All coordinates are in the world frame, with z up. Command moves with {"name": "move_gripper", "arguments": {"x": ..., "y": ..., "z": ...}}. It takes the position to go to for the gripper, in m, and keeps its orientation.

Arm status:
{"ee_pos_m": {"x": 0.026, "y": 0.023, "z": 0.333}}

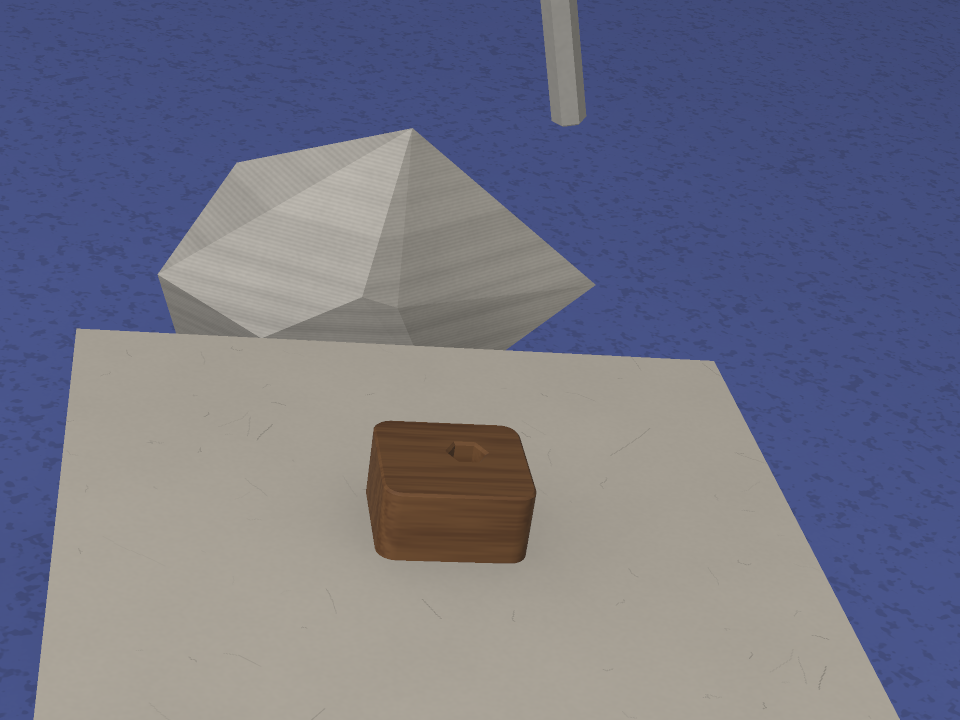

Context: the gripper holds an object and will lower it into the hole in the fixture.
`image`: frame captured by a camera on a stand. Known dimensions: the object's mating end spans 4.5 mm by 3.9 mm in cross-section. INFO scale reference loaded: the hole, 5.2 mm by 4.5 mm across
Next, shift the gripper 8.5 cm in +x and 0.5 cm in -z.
{"name": "move_gripper", "arguments": {"x": 0.111, "y": 0.023, "z": 0.328}}

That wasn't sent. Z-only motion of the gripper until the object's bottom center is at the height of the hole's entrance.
{"name": "move_gripper", "arguments": {"x": 0.026, "y": 0.023, "z": 0.288}}
